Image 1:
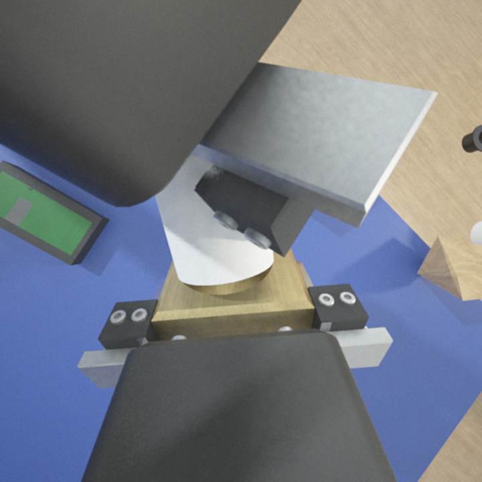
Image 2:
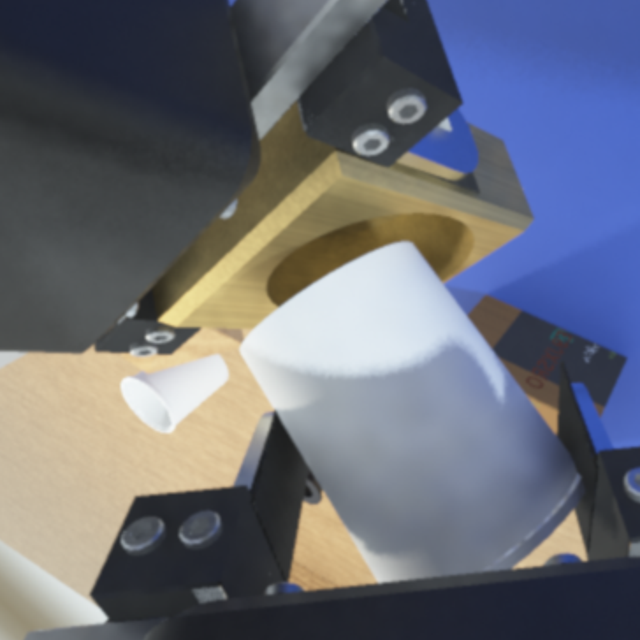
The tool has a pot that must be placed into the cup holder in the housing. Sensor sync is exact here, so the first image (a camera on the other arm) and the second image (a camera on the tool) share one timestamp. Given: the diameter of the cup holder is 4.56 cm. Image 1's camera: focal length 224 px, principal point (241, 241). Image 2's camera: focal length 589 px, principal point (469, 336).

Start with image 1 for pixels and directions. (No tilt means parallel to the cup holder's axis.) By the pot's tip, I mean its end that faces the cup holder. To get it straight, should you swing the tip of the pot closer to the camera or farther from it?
farther

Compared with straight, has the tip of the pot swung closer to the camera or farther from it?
closer

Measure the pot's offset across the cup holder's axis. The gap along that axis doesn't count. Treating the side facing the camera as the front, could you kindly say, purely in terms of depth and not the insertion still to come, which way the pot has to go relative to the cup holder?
Toward the back

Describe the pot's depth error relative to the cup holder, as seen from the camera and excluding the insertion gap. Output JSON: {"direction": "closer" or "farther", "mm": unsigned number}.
{"direction": "closer", "mm": 13.4}

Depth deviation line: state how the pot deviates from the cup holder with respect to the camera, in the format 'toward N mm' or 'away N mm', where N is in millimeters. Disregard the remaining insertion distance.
toward 13.4 mm

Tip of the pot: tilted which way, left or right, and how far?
2° to the right

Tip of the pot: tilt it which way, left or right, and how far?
2° to the left
